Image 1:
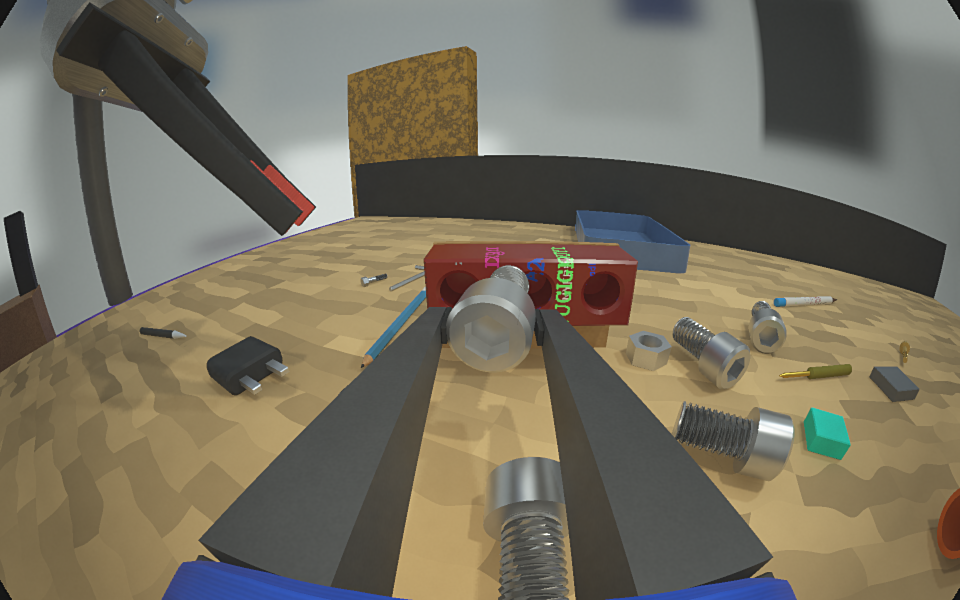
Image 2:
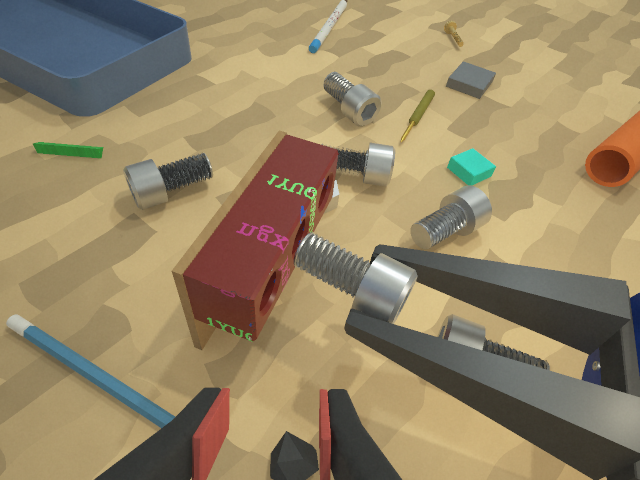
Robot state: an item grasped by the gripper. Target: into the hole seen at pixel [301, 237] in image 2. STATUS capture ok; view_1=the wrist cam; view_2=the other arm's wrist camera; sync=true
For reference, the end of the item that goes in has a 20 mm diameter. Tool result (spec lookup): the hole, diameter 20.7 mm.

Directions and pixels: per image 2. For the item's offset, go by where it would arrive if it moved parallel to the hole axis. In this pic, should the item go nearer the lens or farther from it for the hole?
Farther

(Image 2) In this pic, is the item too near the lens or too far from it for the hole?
Too near

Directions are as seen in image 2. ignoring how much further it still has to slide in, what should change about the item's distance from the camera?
make it farther

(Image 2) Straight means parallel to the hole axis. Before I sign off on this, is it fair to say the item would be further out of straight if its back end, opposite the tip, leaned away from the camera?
No

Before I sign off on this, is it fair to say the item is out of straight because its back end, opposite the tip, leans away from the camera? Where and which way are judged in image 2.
No

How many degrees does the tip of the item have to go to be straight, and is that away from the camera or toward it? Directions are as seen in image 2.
6°, toward the camera

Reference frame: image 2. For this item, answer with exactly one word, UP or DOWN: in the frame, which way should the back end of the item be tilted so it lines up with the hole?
UP

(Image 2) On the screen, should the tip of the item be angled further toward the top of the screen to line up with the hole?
No

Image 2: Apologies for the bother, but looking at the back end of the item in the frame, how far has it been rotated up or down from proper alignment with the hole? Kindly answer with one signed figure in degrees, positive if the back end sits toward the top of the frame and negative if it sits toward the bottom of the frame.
-8°

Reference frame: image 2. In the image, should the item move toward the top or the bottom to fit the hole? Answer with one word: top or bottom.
top

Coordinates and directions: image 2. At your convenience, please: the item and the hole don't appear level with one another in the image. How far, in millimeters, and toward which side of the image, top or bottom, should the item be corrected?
Toward the top, 5.3 mm
